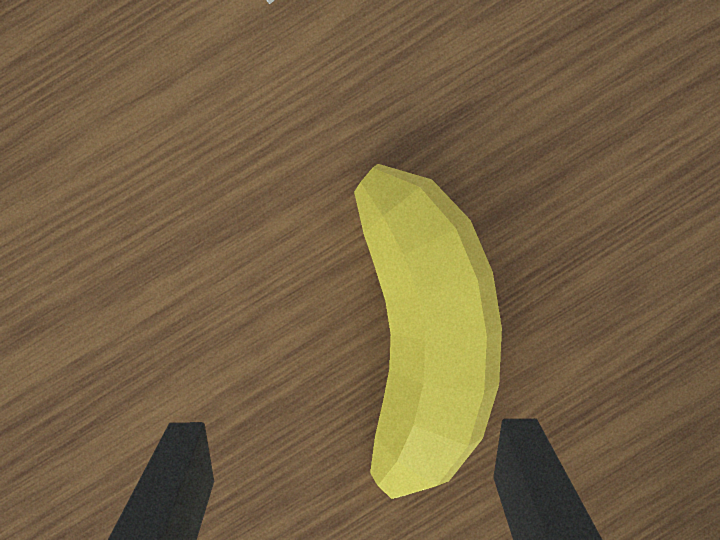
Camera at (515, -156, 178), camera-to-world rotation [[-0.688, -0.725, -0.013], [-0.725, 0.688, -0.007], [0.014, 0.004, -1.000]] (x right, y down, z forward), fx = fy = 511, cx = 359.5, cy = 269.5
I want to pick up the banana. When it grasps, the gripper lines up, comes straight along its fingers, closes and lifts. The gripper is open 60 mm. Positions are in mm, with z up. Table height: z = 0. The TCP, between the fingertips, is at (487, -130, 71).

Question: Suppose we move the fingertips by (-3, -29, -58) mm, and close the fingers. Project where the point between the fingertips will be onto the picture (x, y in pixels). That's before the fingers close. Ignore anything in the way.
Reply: (426, 330)

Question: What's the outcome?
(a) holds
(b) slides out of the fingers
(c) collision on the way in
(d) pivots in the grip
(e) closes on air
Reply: a

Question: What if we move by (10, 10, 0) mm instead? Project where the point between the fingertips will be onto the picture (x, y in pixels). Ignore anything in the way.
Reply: (283, 450)

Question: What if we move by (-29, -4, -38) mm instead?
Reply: (434, 468)

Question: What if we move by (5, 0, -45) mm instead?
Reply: (342, 385)
